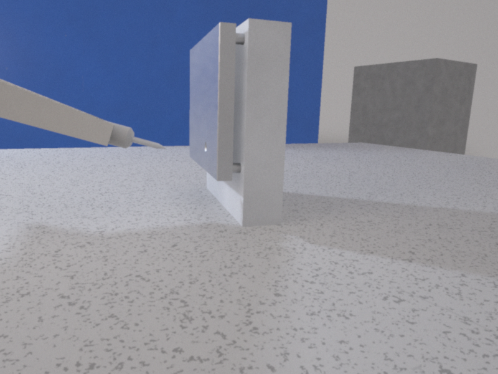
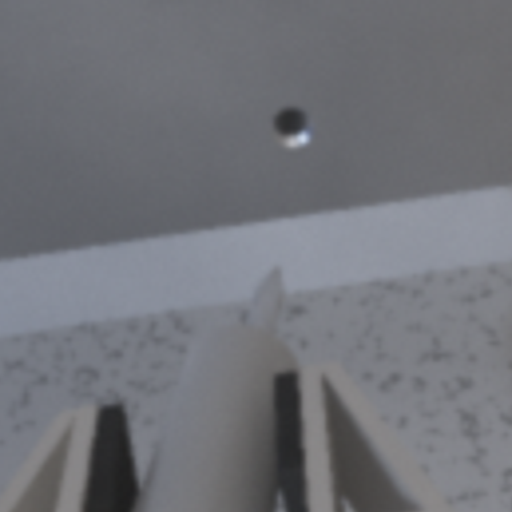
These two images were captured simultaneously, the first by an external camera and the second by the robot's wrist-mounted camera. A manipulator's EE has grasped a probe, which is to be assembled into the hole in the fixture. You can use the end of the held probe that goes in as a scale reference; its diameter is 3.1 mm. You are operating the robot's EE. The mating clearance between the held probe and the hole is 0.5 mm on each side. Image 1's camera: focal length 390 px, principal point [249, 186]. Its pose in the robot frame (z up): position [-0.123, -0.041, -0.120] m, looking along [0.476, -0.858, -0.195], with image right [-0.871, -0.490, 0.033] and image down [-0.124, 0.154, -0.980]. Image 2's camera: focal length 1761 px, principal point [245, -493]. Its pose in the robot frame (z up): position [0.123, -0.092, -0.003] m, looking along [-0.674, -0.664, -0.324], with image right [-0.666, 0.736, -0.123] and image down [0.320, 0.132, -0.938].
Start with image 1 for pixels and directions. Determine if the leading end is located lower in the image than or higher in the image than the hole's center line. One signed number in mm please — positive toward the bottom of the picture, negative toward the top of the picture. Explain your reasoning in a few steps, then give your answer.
Leading end at [166, 148], hole at [205, 147]
Gap along the axis ≈ 21.1 mm
Pushed straight in, it lands at [204, 148]
Its miss has a component of 1.5 px toward the bottom of the picture
Scale that way ≈ 1.82 px/mm
Offset = 1.5 / 1.82 = 0.8 mm
So: 0.8

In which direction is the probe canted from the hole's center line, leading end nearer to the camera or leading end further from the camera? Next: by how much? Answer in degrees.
Nearer, 11°

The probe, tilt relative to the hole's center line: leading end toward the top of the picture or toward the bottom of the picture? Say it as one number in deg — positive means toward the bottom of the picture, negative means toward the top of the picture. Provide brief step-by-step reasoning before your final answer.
Leading end at [166, 148]
20 mm back along its center line: [129, 138]
If it were straight, that would be at [127, 148]
The difference has a component of 9.8 px toward the top of the picture
At about 1.89 px/mm, that's 9.8 / 1.89 = 5.2 mm
Its tail end leans asin(5.2 / 20) = 15° that way, so its leading end points toward the bottom of the picture
So: 15

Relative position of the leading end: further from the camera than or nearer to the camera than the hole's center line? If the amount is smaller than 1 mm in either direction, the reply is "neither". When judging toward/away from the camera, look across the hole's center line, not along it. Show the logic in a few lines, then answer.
Image 1: leading end at [166, 148], hole at [205, 147]
Image 2: leading end at [277, 268], hole at [291, 126]
Let g be the gap along the axis, d the offset away from image 1's camera, and s the offset downward in image 1
s ≈ 0.8 mm
In image 1 it looks 21.4 mm out along the axis: 0.98 g + 0.18 d = 21.4
In image 2 it looks -3.5 mm across the axis (right is positive): -0.99 d + 0.1 s = -3.5
Solving: g = 21.2 mm, d = 3.6 mm
So: Further
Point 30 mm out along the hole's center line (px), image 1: [149, 146]
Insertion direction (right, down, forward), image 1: [0.96, -0.02, 0.28]
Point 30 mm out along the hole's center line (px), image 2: [317, 317]
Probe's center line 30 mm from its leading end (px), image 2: [225, 442]
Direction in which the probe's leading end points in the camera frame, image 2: [0.18, -0.10, 0.98]
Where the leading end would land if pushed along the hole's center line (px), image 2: [263, 139]
